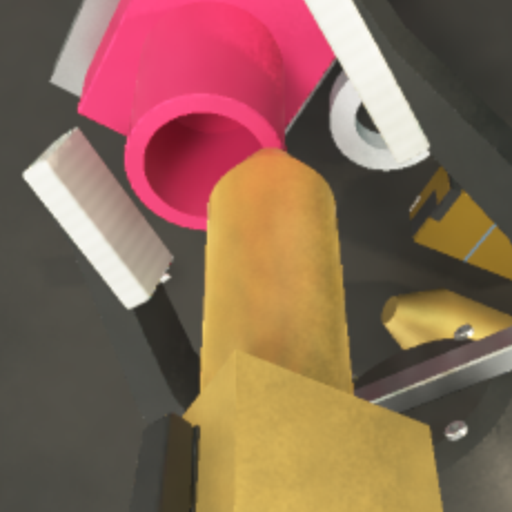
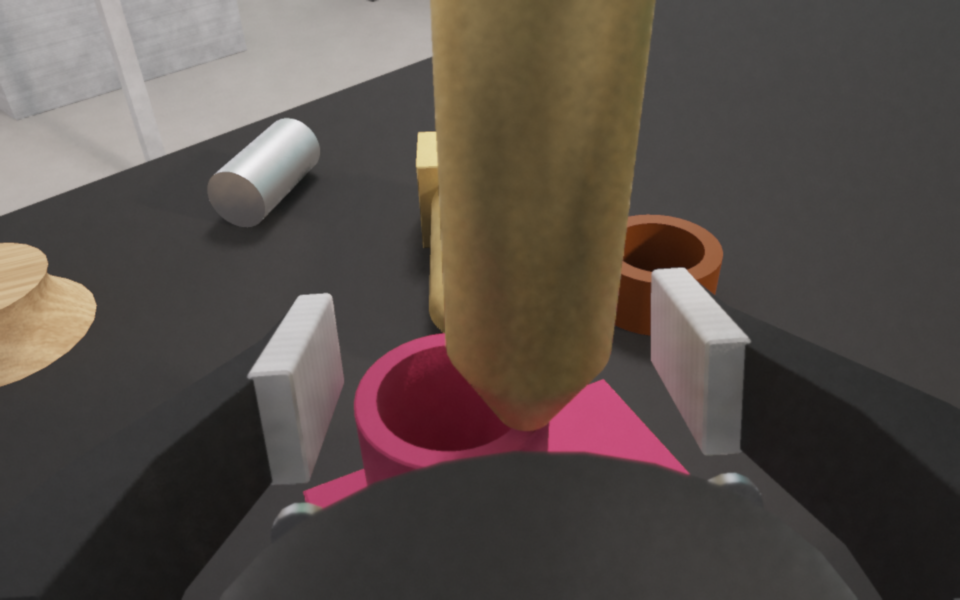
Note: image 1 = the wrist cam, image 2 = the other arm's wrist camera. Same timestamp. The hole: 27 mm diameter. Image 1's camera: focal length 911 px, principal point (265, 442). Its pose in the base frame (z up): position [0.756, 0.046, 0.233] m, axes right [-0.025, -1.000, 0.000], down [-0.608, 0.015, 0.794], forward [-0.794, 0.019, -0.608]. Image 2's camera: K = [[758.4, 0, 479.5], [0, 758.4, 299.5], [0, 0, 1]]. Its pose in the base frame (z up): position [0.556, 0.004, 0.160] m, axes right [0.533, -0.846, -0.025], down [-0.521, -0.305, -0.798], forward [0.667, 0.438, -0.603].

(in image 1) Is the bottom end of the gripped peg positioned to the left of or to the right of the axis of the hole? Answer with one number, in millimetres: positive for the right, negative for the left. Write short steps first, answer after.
Tip at (270, 166), hole at (205, 167)
Gap along the axis ≈ 2.0 mm
Pushed straight in, it lands at (270, 161)
Its miss has a component of 64.8 px to the right
Scale that way ≈ 4.62 px/mm
Offset = 64.8 / 4.62 = 14.0 mm
Answer: 14.0
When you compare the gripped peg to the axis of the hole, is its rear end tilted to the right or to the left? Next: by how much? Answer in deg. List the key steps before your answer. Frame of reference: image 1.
Tip at (270, 166)
50 mm back along its center line: (274, 332)
If it were straight, that would be at (271, 335)
The difference has a component of 3.1 px to the right
At about 5.52 px/mm, that's 3.1 / 5.52 = 0.6 mm
Its rear end leans asin(0.6 / 50) = 1° that way, so its tip points to the left
Answer: Right, 1°
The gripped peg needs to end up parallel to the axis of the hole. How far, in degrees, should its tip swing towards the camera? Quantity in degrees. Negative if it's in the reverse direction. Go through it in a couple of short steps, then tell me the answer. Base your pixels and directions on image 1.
Tip at (270, 166)
50 mm back along its center line: (274, 332)
If it were straight, that would be at (271, 335)
The difference has a component of 2.8 px nearer to the camera
At about 3.89 px/mm, that's 2.8 / 3.89 = 0.7 mm
Its rear end leans asin(0.7 / 50) = 1° that way, so its tip points further from the camera
Answer: 1
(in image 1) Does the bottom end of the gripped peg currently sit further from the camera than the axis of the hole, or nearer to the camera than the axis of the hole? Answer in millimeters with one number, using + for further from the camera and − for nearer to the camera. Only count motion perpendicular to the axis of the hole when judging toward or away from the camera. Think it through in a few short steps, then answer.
Image 1: tip at (270, 166), hole at (205, 167)
Image 2: tip at (525, 410), hole at (452, 393)
Let g be the gap along the axis, d the offset away from image 1's camera, and s the offset to the right in image 1
s ≈ 14.0 mm
In image 1 it looks -1.4 mm out along the axis: 0.59 g + 0.81 d - 0.05 s = -1.4
In image 2 it looks -3.6 mm out along the axis: 0.72 g - 0.53 d - 0.45 s = -3.6
Solving: g = 2.0 mm, d = -2.3 mm
Answer: -2.3
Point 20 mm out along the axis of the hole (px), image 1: (201, 227)
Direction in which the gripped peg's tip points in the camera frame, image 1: [-0.01, -0.79, 0.62]
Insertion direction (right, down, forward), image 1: [0.00, -0.79, 0.61]
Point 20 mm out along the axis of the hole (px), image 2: (446, 304)
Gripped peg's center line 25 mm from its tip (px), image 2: (529, 291)
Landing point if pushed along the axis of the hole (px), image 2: (525, 418)
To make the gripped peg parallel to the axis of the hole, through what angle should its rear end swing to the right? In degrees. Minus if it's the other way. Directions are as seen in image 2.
-1
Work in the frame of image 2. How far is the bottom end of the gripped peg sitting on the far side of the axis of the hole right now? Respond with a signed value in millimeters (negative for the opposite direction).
-6.5
